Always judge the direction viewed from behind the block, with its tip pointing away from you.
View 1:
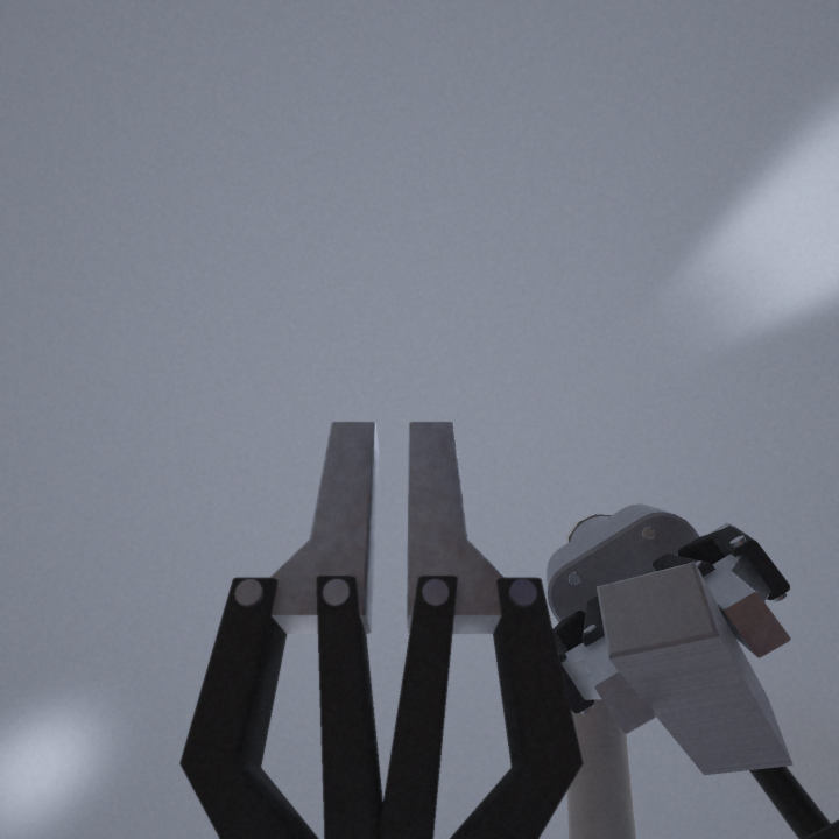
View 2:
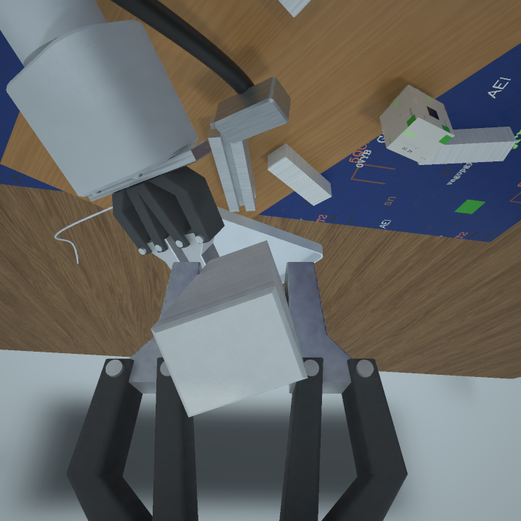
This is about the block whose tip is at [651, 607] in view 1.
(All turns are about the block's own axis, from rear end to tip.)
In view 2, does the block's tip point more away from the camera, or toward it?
away
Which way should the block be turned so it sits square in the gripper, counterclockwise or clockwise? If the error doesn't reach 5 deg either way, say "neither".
clockwise
